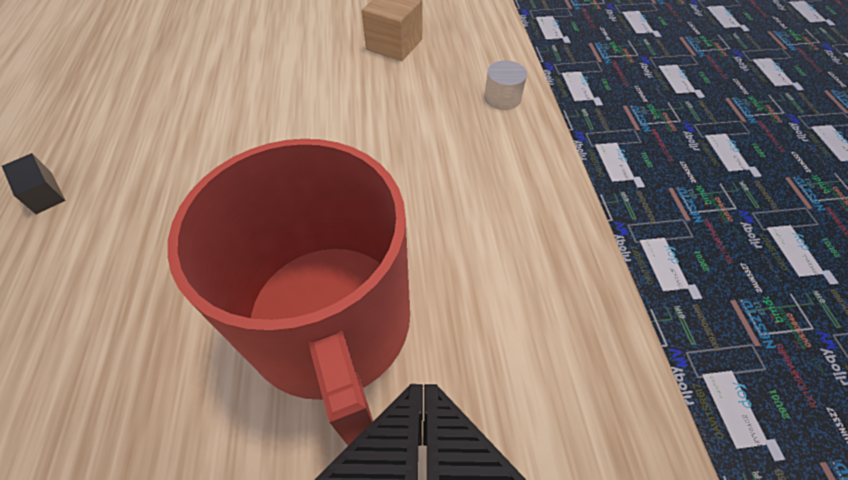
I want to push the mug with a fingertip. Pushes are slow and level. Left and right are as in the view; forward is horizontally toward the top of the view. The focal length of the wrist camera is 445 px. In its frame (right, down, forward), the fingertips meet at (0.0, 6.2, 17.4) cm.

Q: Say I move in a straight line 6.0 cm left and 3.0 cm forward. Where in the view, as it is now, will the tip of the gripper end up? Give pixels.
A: (283, 327)

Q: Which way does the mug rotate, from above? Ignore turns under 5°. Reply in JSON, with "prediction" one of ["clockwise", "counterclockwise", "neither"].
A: {"prediction": "clockwise"}

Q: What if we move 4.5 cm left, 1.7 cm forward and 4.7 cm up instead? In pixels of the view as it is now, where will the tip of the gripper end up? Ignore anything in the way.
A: (286, 306)

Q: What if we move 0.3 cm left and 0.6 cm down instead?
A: (416, 403)

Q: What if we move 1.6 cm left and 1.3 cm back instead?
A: (381, 436)
